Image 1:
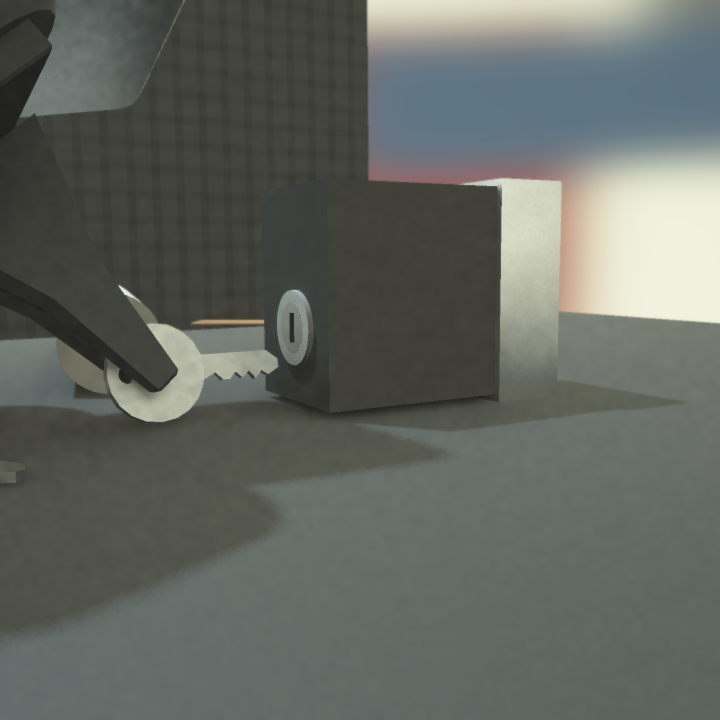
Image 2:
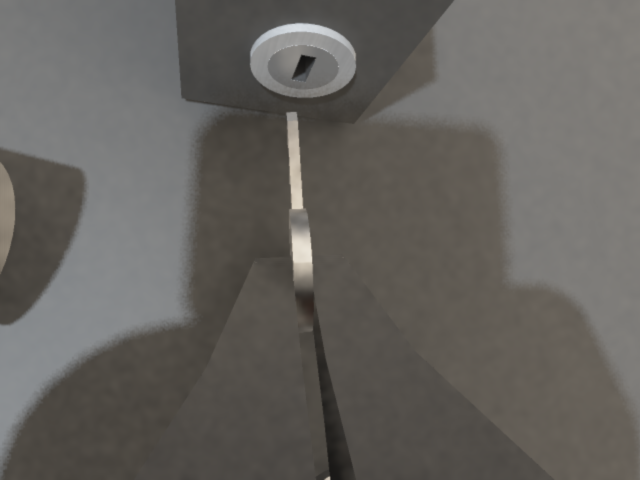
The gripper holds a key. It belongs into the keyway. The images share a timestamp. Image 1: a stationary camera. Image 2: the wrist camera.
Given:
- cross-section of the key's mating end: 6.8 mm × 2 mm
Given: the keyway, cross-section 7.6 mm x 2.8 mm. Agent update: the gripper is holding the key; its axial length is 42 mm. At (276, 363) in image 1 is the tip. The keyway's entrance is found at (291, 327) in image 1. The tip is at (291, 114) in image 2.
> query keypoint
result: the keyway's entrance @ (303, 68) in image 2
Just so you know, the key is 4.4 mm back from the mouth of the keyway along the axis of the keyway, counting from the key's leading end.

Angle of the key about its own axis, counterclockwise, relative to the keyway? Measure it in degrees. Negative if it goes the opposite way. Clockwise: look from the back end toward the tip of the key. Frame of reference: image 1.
12
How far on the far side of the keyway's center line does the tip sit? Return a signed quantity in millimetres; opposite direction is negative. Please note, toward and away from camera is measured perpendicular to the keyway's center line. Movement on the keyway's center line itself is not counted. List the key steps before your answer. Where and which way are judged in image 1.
Image 1: tip at (276, 363), keyway at (291, 327)
Image 2: tip at (291, 114), keyway at (303, 68)
Let g be the gap along the axis, d the offset away from image 1's camera, and s the offset downward in image 1
s ≈ 8.5 mm
In image 1 it looks 4.4 mm out along the axis: 0.91 g + 0.41 d - 0.01 s = 4.4
In image 2 it looks -2.4 mm across the axis (right is positive): -0.99 d - 0.14 s = -2.4
Solving: g = 4.4 mm, d = 1.2 mm
=> 1.2
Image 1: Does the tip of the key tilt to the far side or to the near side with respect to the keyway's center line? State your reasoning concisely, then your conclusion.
Tip at (276, 363)
30 mm back along its center line: (159, 372)
If it were straight, that would be at (156, 372)
The difference has a component of 2.1 px to the near side
At about 1.16 px/mm, that's 2.1 / 1.16 = 1.8 mm
Its back end leans asin(1.8 / 30) = 3° that way, so its tip points to the far side
=> far side
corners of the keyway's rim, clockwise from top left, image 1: (289, 312), (294, 313), (294, 343), (289, 342)
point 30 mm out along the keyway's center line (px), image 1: (174, 334)
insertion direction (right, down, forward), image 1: [0.87, -0.07, 0.48]
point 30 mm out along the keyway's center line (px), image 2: (303, 231)
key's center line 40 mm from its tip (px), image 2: (302, 319)
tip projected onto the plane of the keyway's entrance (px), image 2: (291, 94)
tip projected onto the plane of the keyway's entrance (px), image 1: (292, 361)
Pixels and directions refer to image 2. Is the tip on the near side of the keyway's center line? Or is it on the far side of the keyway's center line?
far side
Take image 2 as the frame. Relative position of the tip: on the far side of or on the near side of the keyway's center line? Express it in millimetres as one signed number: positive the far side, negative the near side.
8.3
